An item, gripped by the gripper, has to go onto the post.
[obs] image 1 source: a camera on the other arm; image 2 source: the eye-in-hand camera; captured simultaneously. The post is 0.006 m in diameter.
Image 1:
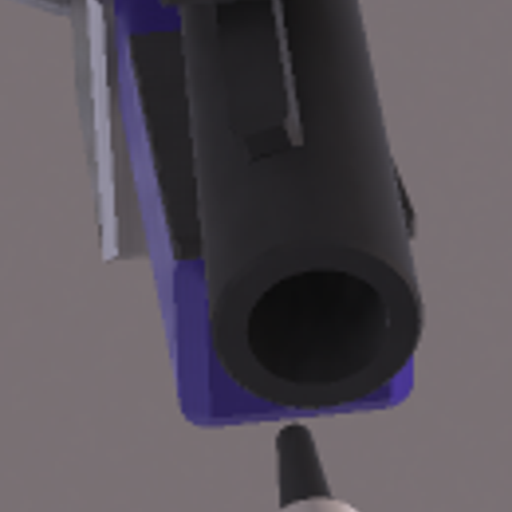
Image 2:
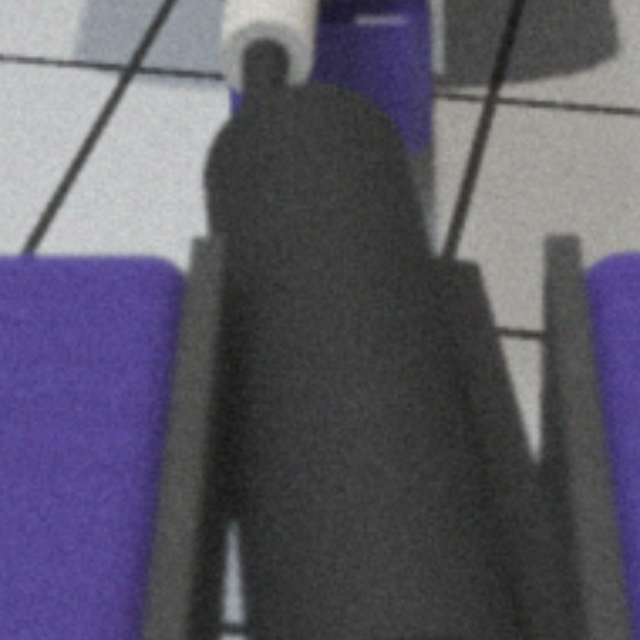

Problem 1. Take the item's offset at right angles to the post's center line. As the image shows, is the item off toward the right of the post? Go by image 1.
Yes
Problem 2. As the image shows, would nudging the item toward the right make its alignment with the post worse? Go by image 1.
Yes
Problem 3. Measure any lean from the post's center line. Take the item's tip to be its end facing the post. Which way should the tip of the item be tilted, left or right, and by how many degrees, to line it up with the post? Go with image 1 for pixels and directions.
Right, 2 degrees
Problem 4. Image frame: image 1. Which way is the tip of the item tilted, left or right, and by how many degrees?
Left, 2 degrees
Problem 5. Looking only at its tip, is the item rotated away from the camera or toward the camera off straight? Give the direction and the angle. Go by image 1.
Away from the camera, 7°
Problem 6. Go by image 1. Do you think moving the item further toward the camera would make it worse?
Yes
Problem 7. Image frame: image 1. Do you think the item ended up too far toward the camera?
Yes
